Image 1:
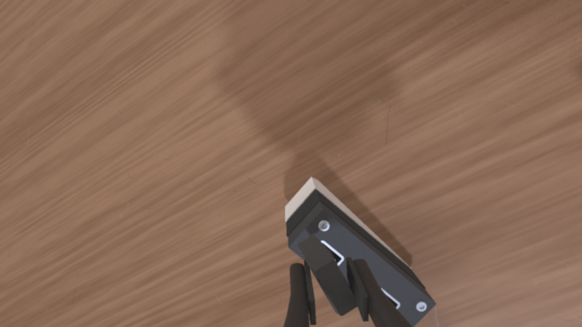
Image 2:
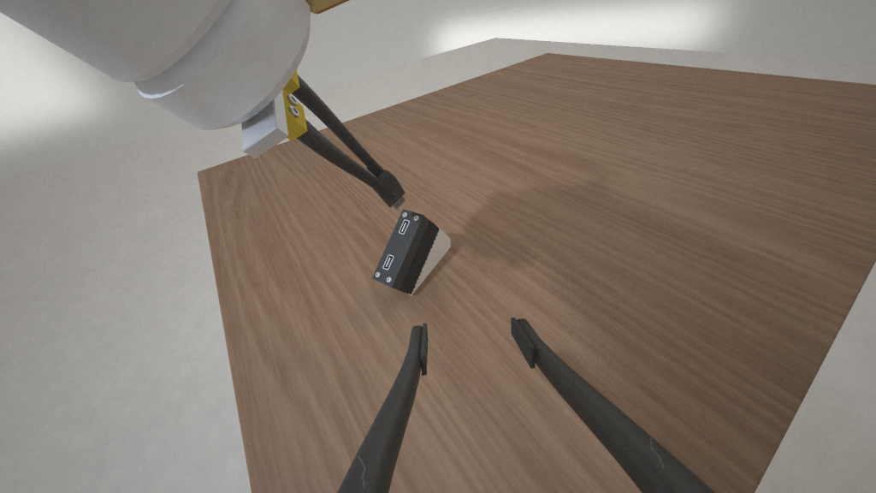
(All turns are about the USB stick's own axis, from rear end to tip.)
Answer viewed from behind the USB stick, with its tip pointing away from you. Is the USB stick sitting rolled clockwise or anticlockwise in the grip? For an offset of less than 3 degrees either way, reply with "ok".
anticlockwise
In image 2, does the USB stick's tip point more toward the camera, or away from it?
away
